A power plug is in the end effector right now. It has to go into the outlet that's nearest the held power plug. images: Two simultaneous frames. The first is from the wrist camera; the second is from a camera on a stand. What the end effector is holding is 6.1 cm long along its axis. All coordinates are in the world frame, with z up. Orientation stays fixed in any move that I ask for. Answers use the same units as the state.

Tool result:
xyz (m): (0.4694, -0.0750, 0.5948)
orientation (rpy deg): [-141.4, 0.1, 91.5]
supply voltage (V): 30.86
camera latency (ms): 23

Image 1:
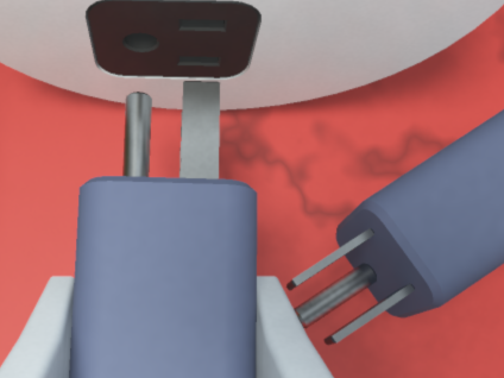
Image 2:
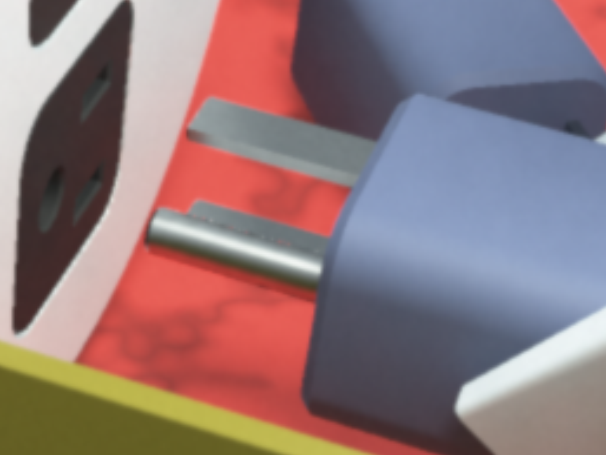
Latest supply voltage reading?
30.86 V
